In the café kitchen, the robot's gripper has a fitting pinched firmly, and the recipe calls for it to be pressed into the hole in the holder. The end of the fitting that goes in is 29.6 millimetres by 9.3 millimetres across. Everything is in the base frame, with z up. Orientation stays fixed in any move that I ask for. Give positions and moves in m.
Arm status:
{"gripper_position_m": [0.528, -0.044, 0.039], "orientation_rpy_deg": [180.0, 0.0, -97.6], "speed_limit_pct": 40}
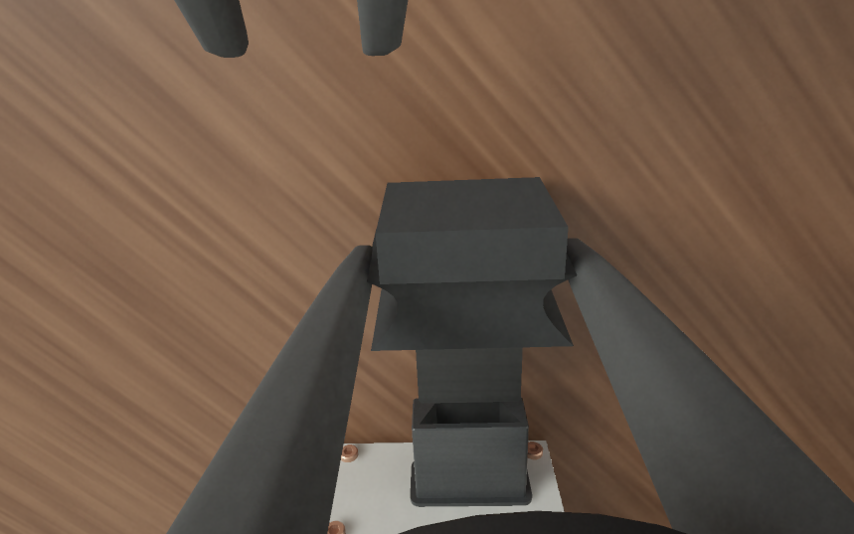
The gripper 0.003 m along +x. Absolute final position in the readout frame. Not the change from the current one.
[0.531, -0.044, 0.039]
